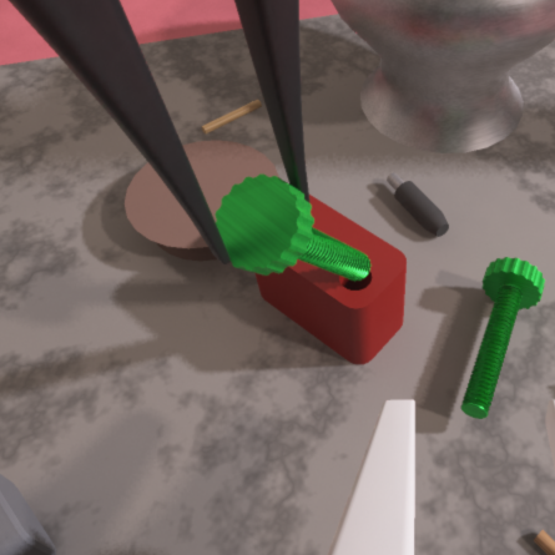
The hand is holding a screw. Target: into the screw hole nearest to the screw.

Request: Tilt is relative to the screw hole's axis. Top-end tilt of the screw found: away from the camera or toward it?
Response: The top end is tilted 25° toward the camera.

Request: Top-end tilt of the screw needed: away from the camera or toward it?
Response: The top end needs tilting 25° away from the camera.

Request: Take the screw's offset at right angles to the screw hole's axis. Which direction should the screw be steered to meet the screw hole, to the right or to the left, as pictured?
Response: It should be steered to the left.

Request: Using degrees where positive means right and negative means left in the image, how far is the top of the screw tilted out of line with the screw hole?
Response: -23°

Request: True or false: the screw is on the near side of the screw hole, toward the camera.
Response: False

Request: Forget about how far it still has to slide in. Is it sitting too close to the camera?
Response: No

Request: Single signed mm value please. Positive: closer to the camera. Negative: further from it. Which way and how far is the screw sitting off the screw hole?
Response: -0.9
